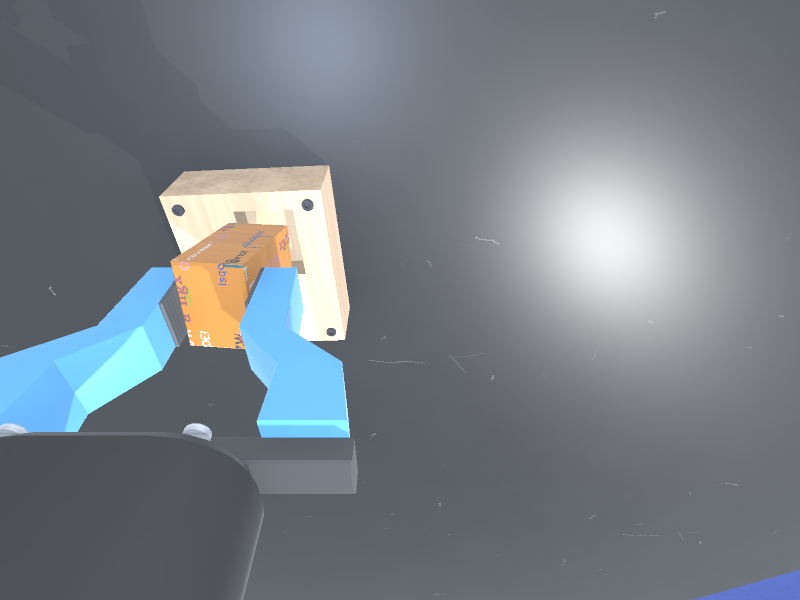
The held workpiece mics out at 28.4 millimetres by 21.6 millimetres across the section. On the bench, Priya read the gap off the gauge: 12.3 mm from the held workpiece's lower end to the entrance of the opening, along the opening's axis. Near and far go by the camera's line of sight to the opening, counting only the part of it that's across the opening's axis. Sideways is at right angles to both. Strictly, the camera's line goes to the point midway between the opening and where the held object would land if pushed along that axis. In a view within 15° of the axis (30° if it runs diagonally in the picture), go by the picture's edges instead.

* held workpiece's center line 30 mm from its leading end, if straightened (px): (240, 310)
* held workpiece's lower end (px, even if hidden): (264, 260)
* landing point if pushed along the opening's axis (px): (271, 243)
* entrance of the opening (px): (271, 244)

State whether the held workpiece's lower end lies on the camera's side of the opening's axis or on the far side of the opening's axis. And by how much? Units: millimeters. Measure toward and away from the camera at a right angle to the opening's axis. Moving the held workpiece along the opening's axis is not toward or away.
camera's side, 0.4 mm

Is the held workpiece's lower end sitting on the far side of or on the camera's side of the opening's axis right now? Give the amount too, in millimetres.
camera's side, 0.4 mm

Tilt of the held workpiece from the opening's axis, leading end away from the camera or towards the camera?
away

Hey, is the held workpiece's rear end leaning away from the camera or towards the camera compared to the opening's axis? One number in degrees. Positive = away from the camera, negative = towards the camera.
-6

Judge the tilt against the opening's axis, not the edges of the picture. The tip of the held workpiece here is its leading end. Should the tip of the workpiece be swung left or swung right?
It should be swung left.

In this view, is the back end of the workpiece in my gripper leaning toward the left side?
Yes
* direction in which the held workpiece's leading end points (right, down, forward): [0.11, -0.45, 0.89]
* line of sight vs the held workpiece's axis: 32 degrees

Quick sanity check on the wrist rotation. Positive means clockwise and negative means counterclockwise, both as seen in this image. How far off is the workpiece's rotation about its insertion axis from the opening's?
3°
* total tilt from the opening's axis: 12 degrees
